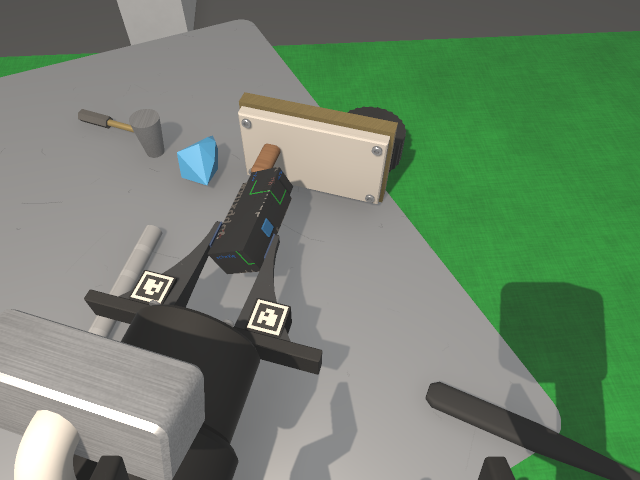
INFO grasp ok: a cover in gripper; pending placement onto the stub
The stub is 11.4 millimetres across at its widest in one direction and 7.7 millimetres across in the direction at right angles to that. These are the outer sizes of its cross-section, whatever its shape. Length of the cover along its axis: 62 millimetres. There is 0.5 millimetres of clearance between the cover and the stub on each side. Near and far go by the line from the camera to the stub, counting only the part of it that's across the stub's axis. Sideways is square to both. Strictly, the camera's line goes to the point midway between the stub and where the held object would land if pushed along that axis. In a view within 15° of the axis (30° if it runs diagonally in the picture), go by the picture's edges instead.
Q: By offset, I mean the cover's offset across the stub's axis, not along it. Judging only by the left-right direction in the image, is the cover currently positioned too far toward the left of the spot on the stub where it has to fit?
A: No
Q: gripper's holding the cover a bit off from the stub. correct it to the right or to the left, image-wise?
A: to the left
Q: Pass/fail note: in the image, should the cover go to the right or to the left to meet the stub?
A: To the left
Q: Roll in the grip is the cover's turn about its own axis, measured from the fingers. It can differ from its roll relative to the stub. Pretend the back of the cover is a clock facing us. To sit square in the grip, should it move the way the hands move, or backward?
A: It should move the way the hands move, 29°.
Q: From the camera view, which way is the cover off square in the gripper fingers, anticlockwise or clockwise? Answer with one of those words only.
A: anticlockwise
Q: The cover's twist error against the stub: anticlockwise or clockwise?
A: The twist error is anticlockwise.
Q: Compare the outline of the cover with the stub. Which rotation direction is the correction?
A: Clockwise
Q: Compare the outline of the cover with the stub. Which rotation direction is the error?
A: Counterclockwise
